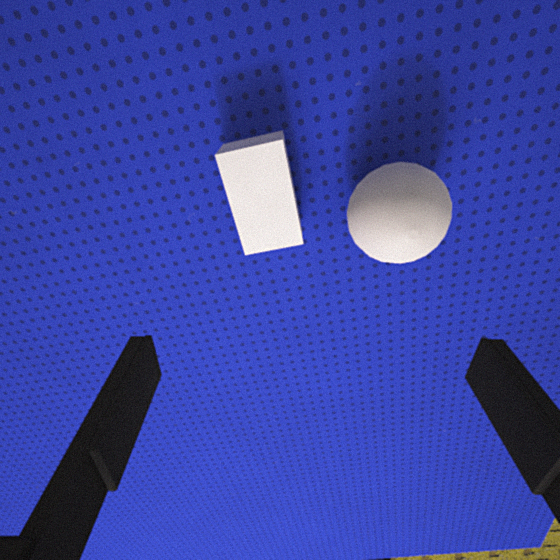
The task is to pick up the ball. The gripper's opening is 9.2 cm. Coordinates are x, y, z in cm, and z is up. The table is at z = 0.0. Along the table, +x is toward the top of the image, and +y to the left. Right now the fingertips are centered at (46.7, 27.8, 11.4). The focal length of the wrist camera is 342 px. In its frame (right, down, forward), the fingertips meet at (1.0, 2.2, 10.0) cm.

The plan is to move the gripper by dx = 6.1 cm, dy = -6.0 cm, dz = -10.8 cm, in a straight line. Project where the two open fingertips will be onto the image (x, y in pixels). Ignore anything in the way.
(333, 93) and (531, 94)

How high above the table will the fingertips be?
0.6 cm

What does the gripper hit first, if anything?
Nothing

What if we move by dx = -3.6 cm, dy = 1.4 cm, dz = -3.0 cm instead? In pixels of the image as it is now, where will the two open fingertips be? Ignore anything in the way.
(162, 367) and (379, 368)

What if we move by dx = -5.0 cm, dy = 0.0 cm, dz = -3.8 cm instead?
(203, 375) and (401, 377)

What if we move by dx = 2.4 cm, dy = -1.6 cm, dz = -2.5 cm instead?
(219, 244) and (507, 246)

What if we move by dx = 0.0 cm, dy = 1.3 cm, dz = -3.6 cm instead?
(153, 287) and (393, 289)

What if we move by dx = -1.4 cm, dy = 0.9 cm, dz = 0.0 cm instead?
(136, 389) and (429, 391)

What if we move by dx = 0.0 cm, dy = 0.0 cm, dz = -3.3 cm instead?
(184, 291) and (430, 293)

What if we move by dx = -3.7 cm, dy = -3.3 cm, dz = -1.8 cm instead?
(272, 389) and (505, 391)

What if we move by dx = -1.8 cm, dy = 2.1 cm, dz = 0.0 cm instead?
(103, 396) and (389, 398)
